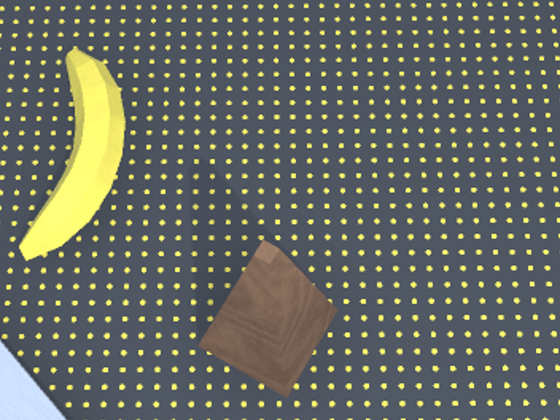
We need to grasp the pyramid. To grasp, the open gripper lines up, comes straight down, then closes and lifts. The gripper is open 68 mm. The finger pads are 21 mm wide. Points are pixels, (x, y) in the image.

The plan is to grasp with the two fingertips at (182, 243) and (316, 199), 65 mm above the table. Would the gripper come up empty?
Yes.
